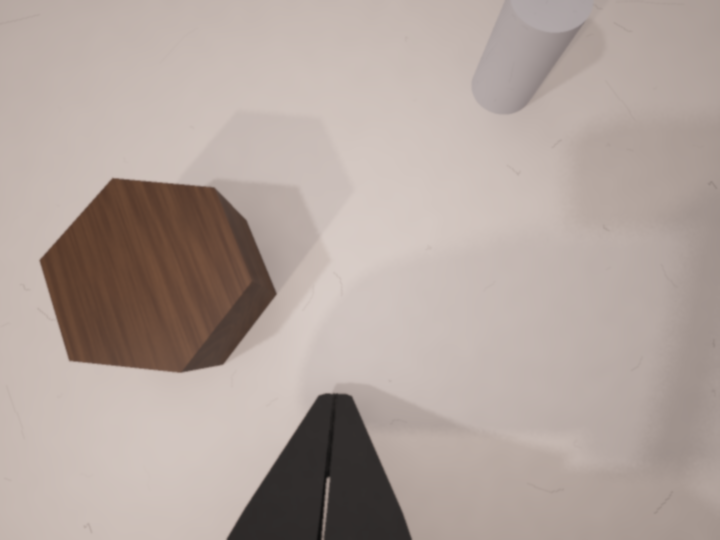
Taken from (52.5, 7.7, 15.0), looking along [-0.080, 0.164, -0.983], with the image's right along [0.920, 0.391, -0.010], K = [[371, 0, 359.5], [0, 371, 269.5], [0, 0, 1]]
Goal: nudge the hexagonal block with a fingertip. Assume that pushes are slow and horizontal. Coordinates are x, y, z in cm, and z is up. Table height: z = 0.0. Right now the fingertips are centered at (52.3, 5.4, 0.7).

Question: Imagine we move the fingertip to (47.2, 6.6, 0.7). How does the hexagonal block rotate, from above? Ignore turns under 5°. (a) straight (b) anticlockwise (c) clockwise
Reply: a

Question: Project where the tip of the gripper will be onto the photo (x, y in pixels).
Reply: (226, 312)

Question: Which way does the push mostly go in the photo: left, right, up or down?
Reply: left

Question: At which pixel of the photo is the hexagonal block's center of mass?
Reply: (172, 279)
